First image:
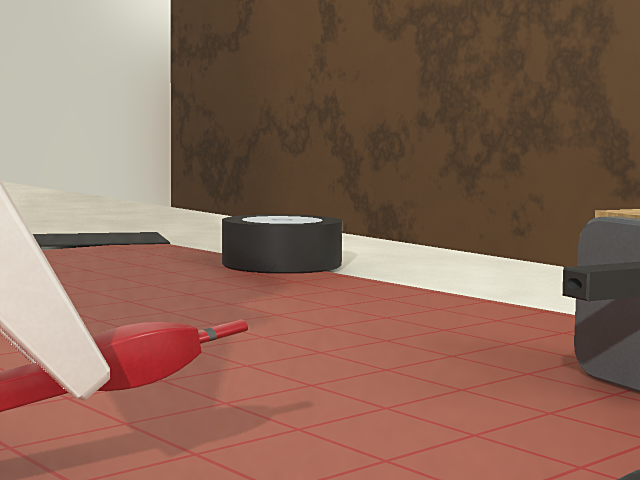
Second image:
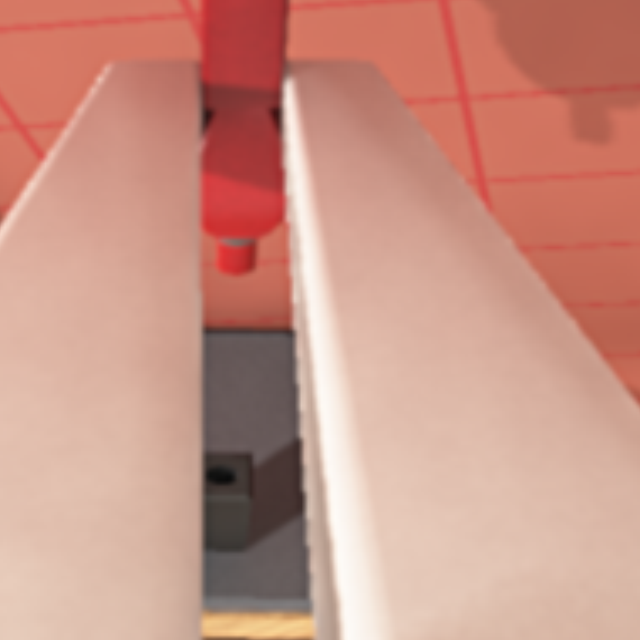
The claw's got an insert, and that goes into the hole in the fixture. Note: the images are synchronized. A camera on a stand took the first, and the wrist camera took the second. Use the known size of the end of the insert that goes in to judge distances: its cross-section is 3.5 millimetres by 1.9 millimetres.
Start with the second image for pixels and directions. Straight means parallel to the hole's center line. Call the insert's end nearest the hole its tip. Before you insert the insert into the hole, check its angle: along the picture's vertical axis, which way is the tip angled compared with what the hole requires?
Down

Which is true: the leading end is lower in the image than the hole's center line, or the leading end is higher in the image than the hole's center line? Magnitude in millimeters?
2.1 mm higher

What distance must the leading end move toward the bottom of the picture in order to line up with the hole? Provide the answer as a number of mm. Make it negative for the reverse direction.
2.1

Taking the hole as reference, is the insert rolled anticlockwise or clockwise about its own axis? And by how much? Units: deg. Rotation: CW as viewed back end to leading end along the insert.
1° anticlockwise

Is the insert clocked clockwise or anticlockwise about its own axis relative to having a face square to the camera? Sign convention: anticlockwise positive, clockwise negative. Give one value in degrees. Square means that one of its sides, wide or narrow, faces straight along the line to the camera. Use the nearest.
3

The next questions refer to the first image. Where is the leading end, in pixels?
(243, 325)

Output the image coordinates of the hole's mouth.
(574, 284)

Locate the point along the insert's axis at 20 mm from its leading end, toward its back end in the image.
(124, 357)

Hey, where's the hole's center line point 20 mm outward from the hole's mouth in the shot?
(491, 291)

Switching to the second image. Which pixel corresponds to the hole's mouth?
(221, 475)

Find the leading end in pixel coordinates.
(236, 266)

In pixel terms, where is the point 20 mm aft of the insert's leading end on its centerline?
(240, 146)

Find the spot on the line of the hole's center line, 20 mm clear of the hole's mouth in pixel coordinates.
(225, 433)

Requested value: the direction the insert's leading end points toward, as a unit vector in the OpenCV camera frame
[0.00, 0.56, 0.83]

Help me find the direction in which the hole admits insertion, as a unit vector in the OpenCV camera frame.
[-0.01, 0.42, 0.91]

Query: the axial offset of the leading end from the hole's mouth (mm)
69.8

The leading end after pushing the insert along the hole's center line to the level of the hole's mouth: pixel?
(221, 457)

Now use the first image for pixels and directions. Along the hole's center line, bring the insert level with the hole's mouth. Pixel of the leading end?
(574, 295)
